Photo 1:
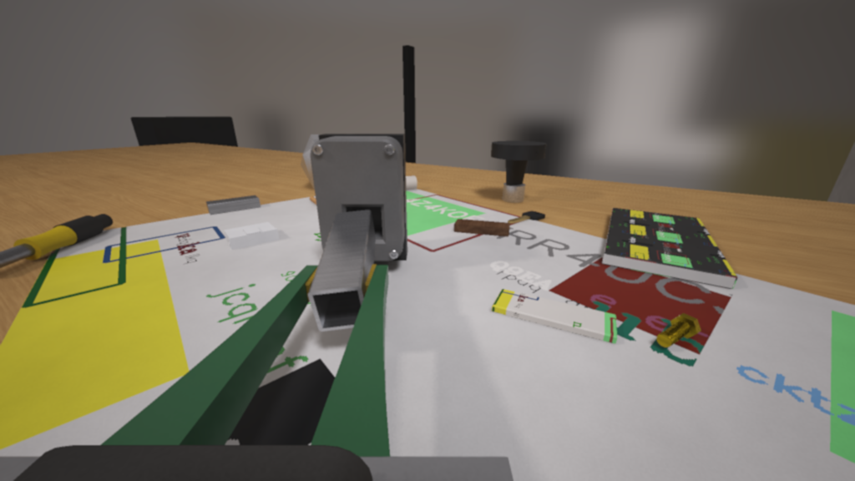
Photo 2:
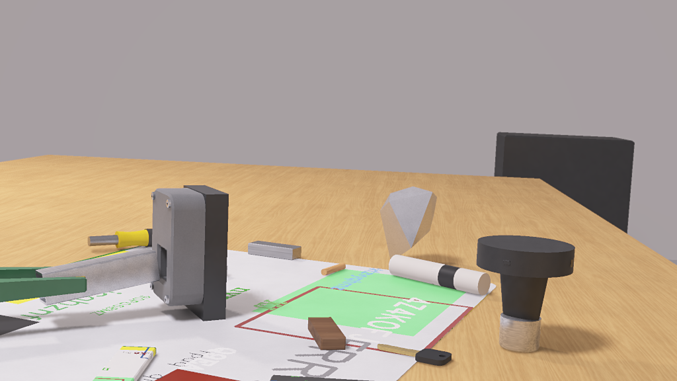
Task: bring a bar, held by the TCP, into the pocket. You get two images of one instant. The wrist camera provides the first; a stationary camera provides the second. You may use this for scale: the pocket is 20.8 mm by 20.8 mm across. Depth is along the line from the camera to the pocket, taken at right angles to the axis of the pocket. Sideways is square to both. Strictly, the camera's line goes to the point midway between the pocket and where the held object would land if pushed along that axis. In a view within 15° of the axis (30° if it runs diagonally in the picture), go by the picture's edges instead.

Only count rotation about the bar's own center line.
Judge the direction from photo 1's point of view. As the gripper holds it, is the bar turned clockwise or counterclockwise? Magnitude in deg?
4° counterclockwise
